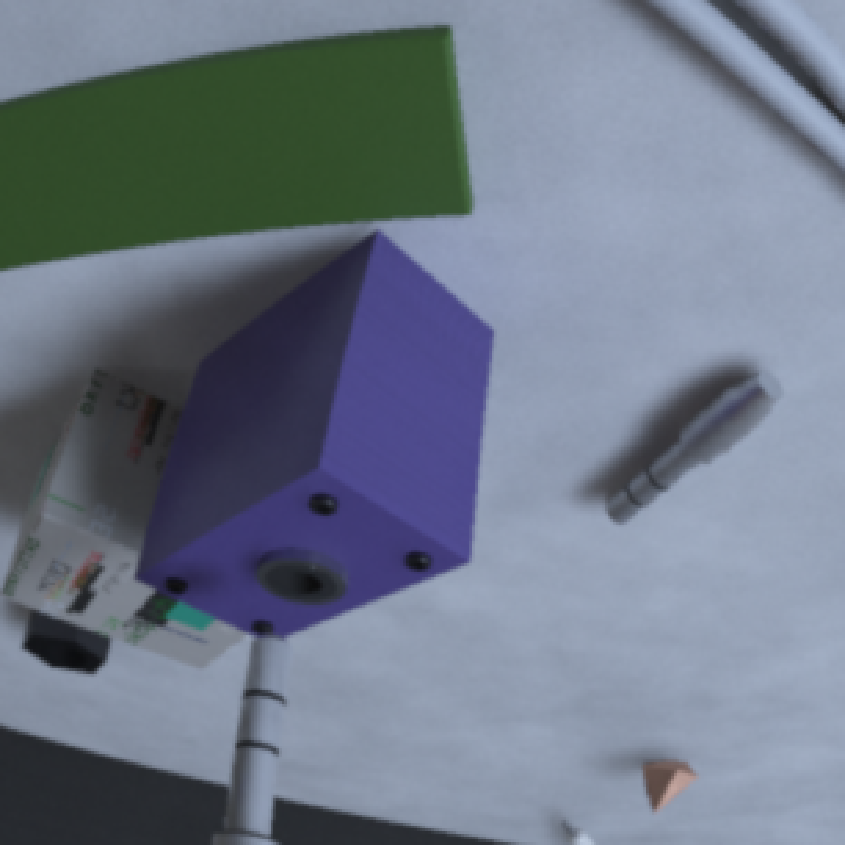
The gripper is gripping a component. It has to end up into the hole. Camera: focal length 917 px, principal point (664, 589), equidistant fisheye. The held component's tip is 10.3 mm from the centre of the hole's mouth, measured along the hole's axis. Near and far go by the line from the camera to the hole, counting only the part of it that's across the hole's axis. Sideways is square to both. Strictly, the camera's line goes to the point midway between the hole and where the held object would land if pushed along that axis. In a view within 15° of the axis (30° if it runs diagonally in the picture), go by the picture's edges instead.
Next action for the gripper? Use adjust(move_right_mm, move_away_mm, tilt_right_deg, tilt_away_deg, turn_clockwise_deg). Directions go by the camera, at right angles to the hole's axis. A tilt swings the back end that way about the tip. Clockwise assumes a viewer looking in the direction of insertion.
adjust(2.7, 0.3, 0, 0, 0)
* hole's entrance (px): (301, 582)
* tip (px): (273, 640)
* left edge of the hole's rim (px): (279, 578)
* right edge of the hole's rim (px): (322, 586)
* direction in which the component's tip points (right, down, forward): [-0.03, -0.88, 0.48]
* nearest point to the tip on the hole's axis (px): (291, 644)
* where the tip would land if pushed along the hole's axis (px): (284, 578)
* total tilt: 0°
